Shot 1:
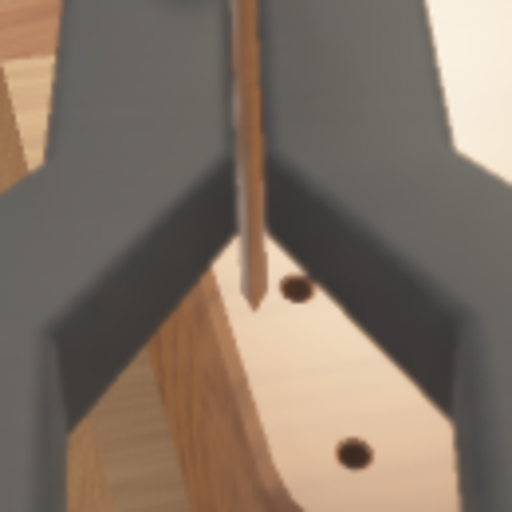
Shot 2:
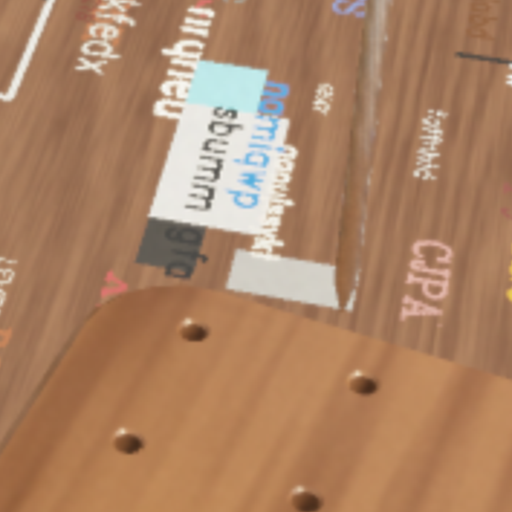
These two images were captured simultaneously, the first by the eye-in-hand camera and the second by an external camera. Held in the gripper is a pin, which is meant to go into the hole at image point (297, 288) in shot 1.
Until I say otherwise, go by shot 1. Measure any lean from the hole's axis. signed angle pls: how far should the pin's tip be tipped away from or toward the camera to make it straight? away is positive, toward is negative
-7°
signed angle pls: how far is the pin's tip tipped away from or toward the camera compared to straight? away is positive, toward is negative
+7°
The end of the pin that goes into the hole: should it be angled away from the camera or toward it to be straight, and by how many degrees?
Toward the camera, 7°
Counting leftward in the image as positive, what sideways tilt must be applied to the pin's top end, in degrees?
-6°
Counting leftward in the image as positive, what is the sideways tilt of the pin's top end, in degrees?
6°
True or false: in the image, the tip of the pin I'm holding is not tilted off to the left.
True
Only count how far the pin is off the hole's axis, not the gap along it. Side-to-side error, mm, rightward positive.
-3.0 mm
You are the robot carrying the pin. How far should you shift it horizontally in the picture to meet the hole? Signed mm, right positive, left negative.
+3.0 mm
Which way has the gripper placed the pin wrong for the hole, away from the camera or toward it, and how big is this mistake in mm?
Toward the camera, 5.6 mm.
